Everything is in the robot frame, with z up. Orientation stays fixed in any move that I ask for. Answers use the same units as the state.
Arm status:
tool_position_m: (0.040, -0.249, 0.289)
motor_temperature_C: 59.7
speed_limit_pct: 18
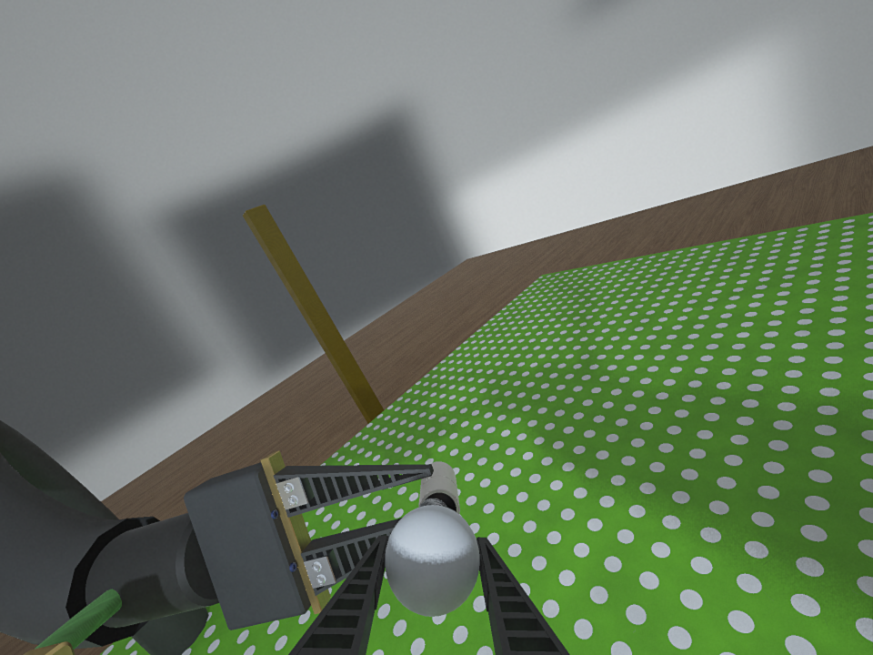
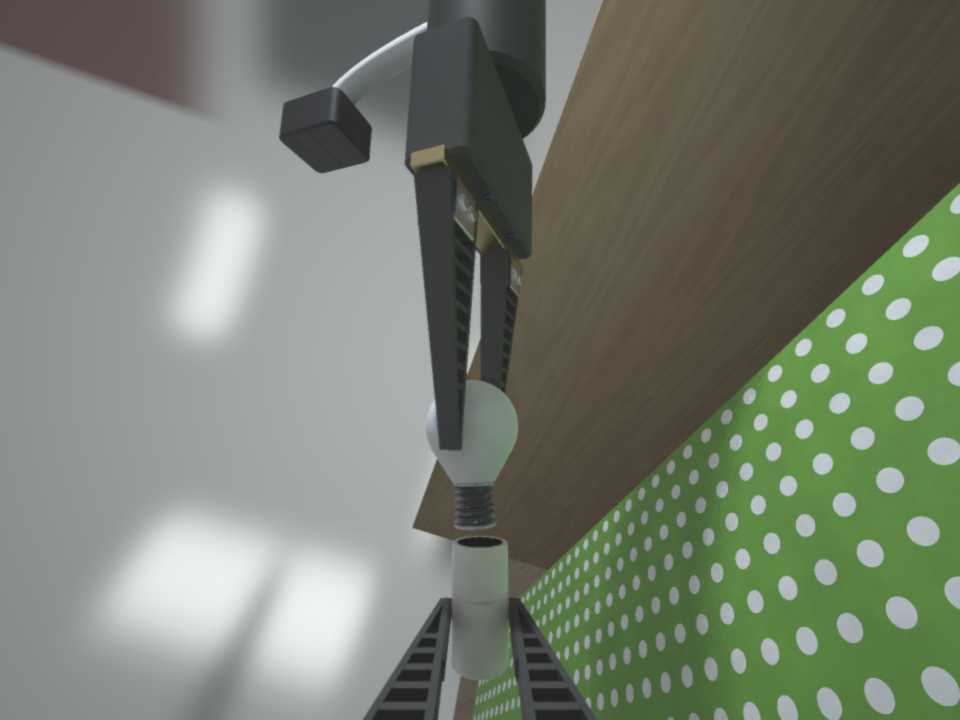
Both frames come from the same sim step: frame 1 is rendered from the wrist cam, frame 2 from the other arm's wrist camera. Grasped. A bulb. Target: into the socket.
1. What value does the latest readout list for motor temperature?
59.7 C

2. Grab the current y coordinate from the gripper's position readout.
-0.249

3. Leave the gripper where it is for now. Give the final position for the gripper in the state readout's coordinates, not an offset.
(0.040, -0.249, 0.289)
